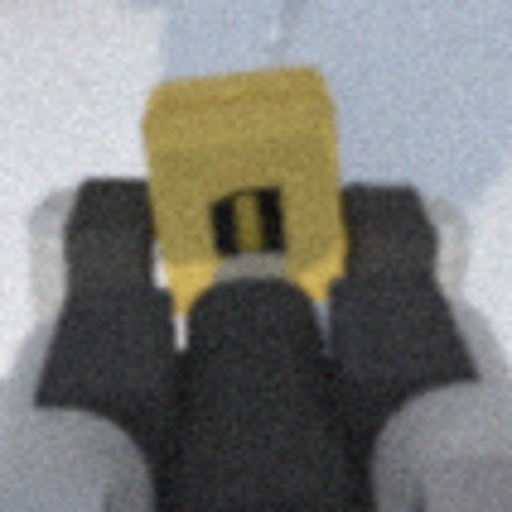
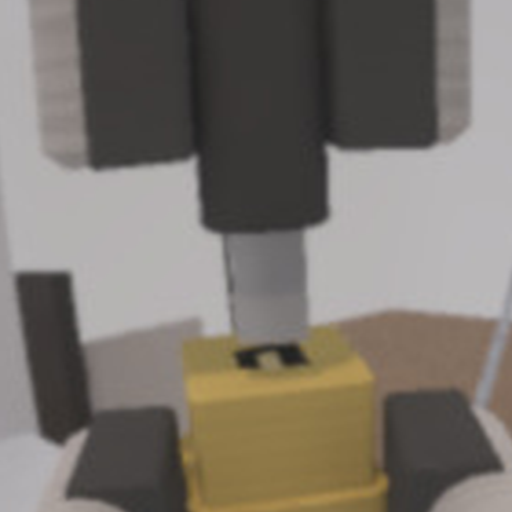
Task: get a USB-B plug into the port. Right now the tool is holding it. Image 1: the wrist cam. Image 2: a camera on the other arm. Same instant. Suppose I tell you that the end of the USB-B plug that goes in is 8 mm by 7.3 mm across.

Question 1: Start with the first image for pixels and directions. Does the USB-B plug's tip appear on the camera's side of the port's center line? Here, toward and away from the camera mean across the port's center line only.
No

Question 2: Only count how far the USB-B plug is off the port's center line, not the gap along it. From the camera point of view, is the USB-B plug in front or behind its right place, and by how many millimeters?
Behind, 5 mm

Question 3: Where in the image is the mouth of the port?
(248, 226)

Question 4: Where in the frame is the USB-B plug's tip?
(250, 288)

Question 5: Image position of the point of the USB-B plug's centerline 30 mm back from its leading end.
(259, 439)

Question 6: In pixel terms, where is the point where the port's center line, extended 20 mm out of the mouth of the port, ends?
(252, 305)

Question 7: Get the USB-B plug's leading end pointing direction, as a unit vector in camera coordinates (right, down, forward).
[-0.07, -0.45, 0.89]

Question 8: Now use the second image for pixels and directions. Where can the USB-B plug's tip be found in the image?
(270, 332)

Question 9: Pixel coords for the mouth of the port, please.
(269, 356)

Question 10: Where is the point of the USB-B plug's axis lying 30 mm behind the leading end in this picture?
(254, 44)

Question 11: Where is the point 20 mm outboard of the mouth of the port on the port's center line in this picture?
(259, 180)

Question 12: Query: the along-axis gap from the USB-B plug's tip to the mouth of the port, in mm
5 mm

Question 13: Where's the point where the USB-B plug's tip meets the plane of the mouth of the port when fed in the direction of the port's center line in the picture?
(273, 372)

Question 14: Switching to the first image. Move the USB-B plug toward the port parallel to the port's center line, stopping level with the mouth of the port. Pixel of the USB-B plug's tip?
(249, 271)

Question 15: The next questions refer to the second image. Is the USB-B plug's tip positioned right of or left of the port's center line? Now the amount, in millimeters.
0 mm
